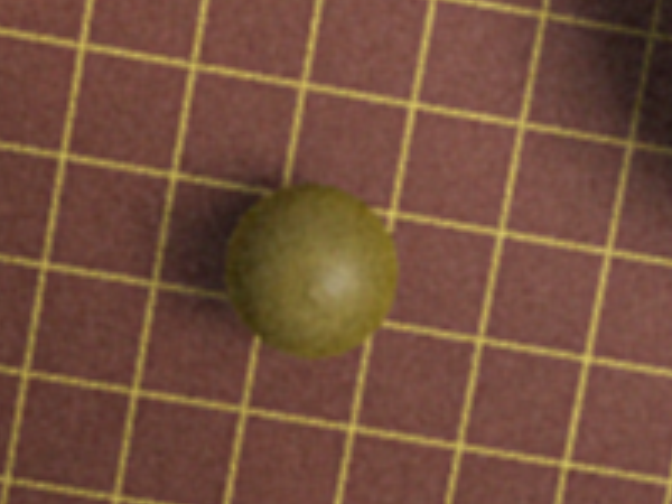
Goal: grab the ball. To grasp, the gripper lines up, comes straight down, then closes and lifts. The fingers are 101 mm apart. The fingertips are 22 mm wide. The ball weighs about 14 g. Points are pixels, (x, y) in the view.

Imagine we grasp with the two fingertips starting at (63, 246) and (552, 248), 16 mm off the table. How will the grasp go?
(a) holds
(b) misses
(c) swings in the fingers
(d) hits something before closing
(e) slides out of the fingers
a
